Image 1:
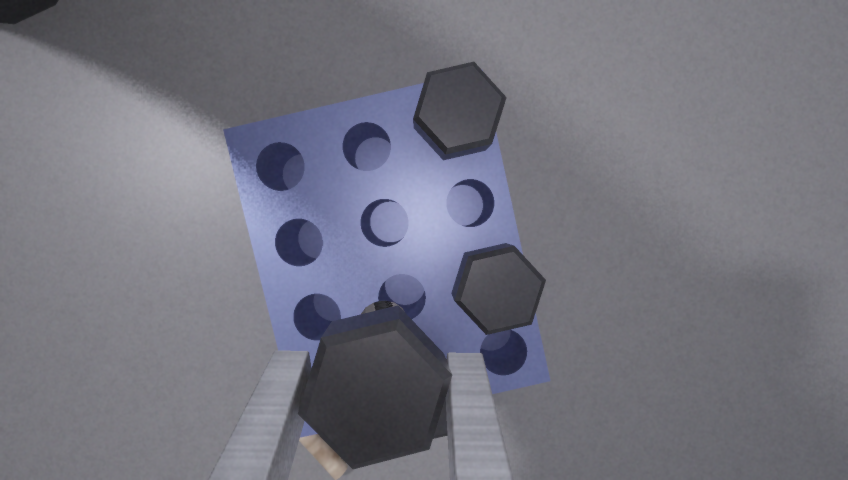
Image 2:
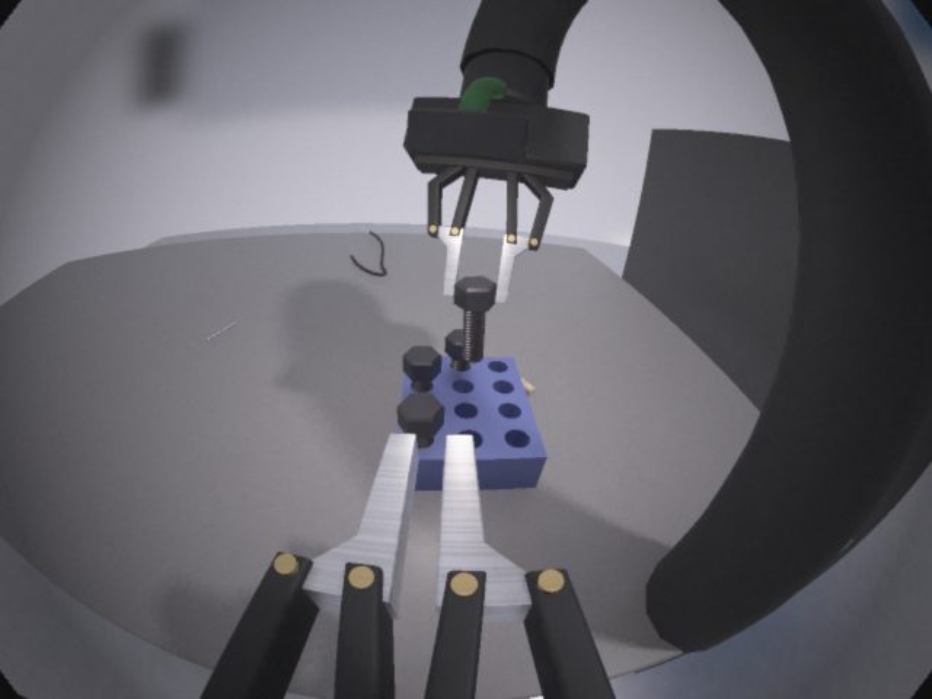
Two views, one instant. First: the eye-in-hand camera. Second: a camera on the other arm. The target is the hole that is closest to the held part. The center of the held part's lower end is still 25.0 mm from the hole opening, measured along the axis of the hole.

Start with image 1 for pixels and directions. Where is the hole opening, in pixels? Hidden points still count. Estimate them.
(402, 297)
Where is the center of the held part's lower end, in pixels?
(383, 324)
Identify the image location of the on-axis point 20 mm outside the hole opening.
(399, 308)
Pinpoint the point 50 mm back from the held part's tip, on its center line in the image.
(377, 378)
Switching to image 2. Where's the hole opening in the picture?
(463, 386)
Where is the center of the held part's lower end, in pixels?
(472, 357)
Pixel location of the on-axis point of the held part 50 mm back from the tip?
(475, 296)
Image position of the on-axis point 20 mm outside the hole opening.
(465, 365)
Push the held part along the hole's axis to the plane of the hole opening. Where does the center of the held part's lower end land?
(469, 384)
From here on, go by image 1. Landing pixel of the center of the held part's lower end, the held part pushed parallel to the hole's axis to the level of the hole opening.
(389, 308)
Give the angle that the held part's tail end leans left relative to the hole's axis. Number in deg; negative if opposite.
-4
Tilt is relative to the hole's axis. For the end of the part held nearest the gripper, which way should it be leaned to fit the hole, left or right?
left
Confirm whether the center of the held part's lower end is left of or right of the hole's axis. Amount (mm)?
Left, 4.7 mm
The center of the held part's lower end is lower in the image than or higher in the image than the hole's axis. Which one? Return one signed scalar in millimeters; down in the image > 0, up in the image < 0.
4.0
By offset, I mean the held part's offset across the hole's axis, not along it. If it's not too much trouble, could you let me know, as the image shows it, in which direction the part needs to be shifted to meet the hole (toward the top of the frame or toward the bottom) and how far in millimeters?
Toward the top of the frame, 4.0 mm
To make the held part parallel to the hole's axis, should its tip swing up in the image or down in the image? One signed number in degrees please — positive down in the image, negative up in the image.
-1
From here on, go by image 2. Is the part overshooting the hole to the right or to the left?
right
